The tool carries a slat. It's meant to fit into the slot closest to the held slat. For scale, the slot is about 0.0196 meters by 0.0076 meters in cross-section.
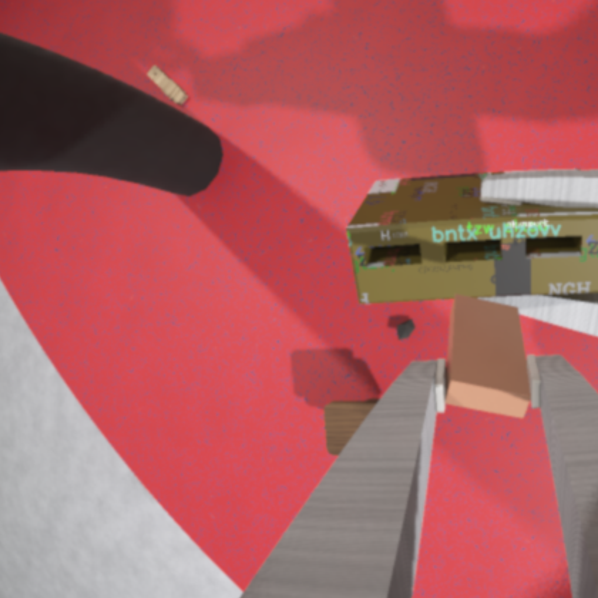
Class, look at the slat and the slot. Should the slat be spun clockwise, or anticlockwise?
anticlockwise

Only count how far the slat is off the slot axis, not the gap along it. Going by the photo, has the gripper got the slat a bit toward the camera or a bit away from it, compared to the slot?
A bit away from the camera, 6 mm.

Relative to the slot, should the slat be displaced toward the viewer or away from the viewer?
Toward the viewer

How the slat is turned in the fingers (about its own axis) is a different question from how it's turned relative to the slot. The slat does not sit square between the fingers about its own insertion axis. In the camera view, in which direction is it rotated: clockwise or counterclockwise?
Clockwise

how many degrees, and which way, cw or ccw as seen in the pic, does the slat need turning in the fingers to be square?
17° ccw

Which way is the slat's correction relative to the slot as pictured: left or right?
Left

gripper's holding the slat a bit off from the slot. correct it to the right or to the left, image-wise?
to the left

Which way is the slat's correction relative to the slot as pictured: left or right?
Left
